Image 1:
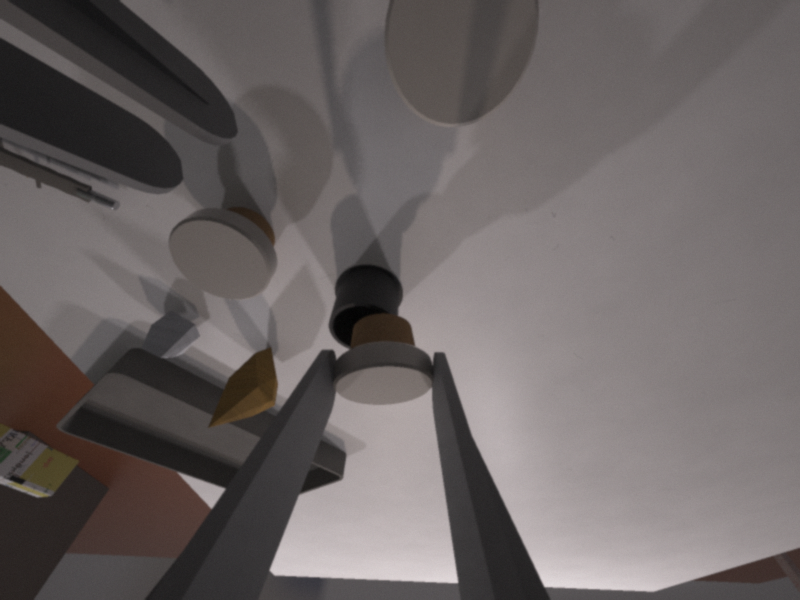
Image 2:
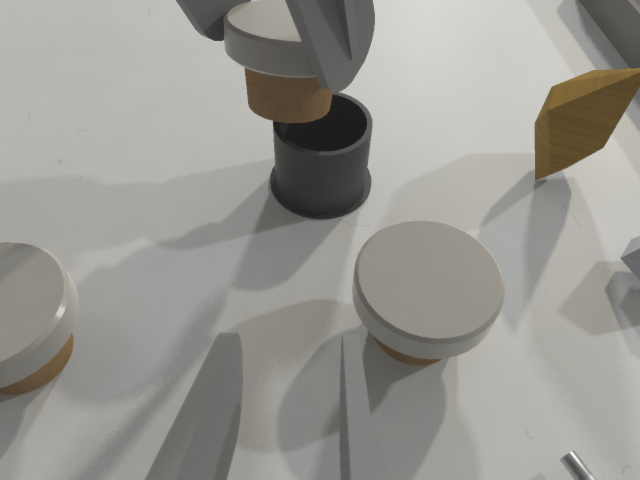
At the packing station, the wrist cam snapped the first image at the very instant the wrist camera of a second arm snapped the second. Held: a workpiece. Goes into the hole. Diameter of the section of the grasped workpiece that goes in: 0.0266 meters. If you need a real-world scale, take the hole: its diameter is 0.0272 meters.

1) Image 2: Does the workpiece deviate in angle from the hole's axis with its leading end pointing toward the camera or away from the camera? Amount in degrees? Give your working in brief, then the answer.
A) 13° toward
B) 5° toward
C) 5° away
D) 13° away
If it were straight, the workpiece would be seen about 52° from end-on
It's seen about 65° from end-on
Its back end leans 65 - 52 = 13° away from the camera, so its leading end points toward the camera
So: A
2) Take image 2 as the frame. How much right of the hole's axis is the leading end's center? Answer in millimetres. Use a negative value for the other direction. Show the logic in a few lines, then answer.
Leading end at (289, 104), hole at (322, 121)
Gap along the axis ≈ 5.2 mm
Pushed straight in, it lands at (289, 118)
Its miss has a component of 33.2 px left
Scale that way ≈ 3.27 px/mm
Offset = 33.2 / 3.27 = 10.2 mm
So: -10.2
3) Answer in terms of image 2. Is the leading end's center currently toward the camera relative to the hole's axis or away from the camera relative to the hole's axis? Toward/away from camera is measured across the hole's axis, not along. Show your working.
Image 2: leading end at (289, 104), hole at (322, 121)
Image 1: leading end at (382, 330), hole at (363, 329)
Let g be the gap along the axis, d the offset away from image 2's camera, and s the offset to the right in image 2
s ≈ -10.2 mm
In image 2 it looks 4.6 mm out along the axis: 0.77 g + 0.64 d + 0.02 s = 4.6
In image 1 it looks 8.1 mm across the axis (right is positive): 0.7 d - 0.71 s = 8.1
Solving: g = 5.2 mm, d = 1.2 mm
So: away
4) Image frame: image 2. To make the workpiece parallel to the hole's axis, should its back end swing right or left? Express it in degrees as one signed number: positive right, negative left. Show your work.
Leading end at (289, 104)
20 mm back along its center line: (292, 37)
If it were straight, that would be at (287, 44)
The difference has a component of 3.9 px right
At about 3.65 px/mm, that's 3.9 / 3.65 = 1.1 mm
Its back end leans asin(1.1 / 20) = 3° that way, so its leading end points left
So: -3
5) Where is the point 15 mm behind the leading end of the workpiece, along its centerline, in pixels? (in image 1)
(383, 363)
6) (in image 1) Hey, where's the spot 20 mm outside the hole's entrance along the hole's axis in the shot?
(357, 365)
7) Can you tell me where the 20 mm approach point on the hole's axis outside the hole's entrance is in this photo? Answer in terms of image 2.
(324, 64)
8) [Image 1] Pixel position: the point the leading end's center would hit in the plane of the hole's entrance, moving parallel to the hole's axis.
(383, 322)
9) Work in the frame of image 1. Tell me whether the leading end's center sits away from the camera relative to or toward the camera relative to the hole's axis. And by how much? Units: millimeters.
5.9 mm toward
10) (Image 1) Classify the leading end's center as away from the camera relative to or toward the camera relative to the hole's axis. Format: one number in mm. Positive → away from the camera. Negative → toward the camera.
-5.9
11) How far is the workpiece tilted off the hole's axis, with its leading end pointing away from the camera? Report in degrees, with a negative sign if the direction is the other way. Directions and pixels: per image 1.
-12
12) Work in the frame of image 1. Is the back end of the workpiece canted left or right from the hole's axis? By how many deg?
6° right
